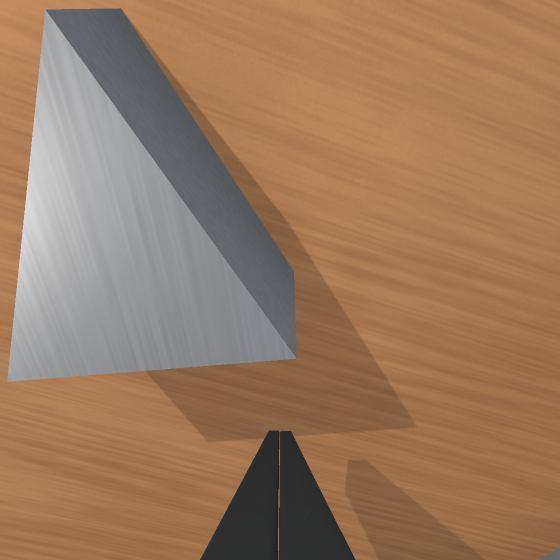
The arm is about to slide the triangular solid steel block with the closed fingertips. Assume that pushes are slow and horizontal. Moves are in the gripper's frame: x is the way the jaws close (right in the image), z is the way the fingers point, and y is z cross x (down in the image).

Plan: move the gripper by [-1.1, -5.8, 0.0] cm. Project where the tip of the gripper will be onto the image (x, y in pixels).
[234, 266]

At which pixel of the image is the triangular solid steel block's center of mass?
[147, 235]

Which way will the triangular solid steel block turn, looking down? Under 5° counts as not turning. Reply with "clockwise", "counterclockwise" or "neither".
counterclockwise
